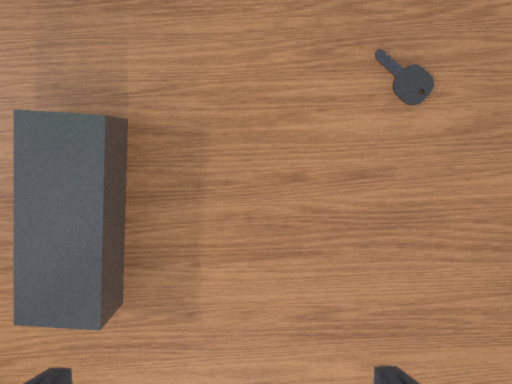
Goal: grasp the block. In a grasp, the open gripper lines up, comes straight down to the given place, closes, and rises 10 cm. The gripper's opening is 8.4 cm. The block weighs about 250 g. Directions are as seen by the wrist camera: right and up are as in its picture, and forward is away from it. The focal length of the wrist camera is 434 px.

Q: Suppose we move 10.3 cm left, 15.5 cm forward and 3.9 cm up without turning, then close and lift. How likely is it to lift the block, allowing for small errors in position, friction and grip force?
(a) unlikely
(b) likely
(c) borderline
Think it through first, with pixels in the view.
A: Open fingertips: (13, 212) and (145, 211)
Their height above the table: 1.6 cm
Way in: clear.
The fingers overlap it by 2.8 cm from their tips.
Width at the pads: 5.1 cm
Once gripped, the pads press on it head-on.
Weight: about 250 g
Center of mass: (73, 216), 0.2 cm horizontally from the middle of where it's gripped
The pads can hold that.
Answer: b

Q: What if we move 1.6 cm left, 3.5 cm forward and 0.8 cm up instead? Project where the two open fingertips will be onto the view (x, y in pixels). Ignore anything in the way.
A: (70, 314) and (303, 313)
